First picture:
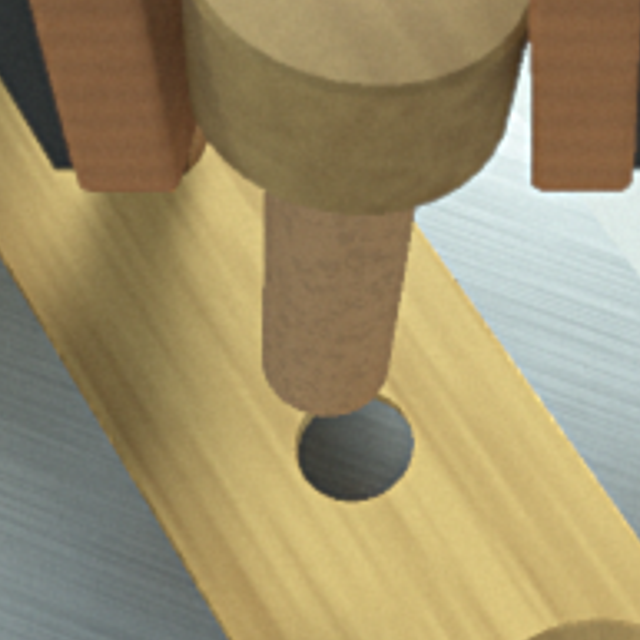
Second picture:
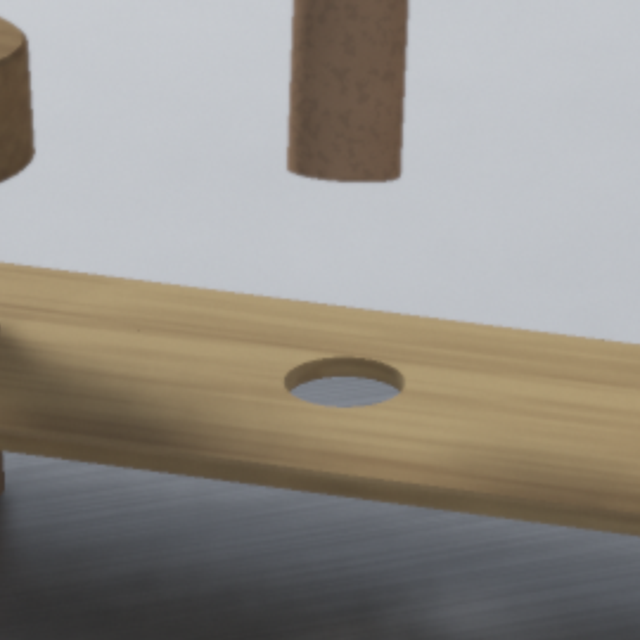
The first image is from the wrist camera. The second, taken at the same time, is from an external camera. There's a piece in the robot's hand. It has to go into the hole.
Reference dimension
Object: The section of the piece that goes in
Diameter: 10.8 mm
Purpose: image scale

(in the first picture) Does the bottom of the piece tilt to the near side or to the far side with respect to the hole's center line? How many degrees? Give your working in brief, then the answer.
Bottom at (325, 360)
30 mm back along its center line: (346, 140)
If it were straight, that would be at (266, 182)
The difference has a component of 22.0 px to the far side
At about 13.08 px/mm, that's 22.0 / 13.08 = 1.7 mm
Its top leans asin(1.7 / 30) = 3° that way, so its bottom points to the near side
=> 3° to the near side
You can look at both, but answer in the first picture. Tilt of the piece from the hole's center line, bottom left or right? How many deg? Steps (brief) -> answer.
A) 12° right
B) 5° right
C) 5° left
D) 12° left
Bottom at (325, 360)
30 mm back along its center line: (346, 140)
If it were straight, that would be at (266, 182)
The difference has a component of 89.9 px right
At about 14.99 px/mm, that's 89.9 / 14.99 = 6.0 mm
Its top leans asin(6.0 / 30) = 12° that way, so its bottom points left
=> D
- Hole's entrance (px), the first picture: (354, 445)
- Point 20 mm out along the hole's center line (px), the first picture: (327, 366)
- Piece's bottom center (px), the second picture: (344, 172)
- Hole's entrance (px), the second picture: (344, 381)
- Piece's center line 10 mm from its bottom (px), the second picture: (348, 67)
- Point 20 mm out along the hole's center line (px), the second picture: (342, 190)
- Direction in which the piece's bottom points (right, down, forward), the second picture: [-0.09, 0.95, 0.30]
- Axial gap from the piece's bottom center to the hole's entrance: 21.9 mm
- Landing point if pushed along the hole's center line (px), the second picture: (347, 382)
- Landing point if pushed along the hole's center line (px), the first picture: (355, 447)
